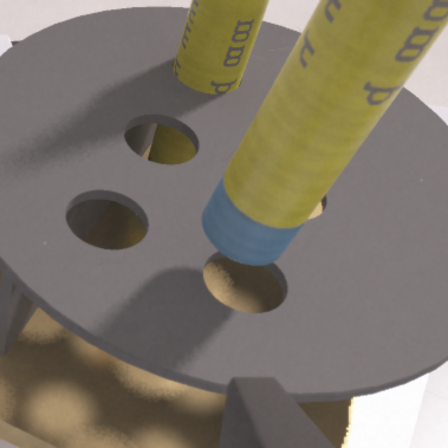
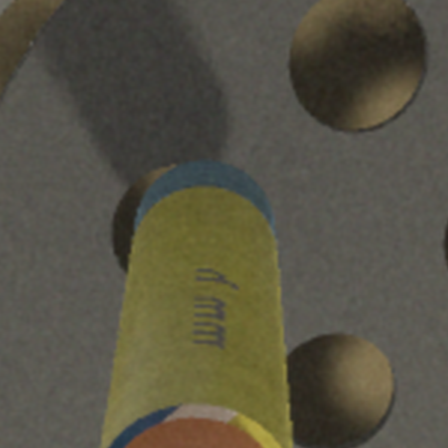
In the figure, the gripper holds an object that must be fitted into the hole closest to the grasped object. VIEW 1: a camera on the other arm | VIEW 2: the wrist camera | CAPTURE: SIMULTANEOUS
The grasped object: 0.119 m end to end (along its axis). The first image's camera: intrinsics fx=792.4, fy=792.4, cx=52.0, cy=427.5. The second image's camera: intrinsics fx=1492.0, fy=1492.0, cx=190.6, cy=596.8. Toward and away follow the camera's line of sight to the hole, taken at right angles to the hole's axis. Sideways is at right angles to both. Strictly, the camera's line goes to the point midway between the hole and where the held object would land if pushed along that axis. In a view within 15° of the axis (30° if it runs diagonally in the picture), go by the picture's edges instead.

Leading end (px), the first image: [241, 233]
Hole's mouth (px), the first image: [245, 279]
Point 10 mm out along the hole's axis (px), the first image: [261, 247]
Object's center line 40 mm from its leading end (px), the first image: [346, 68]
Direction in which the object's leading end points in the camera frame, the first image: [-0.23, 0.48, 0.85]
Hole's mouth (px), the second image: [178, 234]
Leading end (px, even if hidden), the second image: [205, 227]
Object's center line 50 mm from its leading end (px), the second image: [199, 384]
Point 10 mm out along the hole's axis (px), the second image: [182, 252]
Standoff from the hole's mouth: 12 mm
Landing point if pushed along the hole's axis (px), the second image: [199, 206]
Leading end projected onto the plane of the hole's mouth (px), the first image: [224, 273]
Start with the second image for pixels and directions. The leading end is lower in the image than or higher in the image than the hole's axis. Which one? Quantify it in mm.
Higher, 4 mm
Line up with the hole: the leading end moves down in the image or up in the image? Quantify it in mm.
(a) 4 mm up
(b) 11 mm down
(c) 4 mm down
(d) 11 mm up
c
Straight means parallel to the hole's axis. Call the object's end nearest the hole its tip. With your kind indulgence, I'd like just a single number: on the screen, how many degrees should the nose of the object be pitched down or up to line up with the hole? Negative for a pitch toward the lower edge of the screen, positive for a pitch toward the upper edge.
-5°
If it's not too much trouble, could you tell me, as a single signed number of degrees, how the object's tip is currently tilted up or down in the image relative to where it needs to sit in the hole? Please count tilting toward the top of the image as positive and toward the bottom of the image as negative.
+5°
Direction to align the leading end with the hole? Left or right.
Left
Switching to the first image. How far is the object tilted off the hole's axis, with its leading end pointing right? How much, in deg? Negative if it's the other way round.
-7
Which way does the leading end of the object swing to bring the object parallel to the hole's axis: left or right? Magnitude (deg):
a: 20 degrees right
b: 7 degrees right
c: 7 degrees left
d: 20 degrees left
b
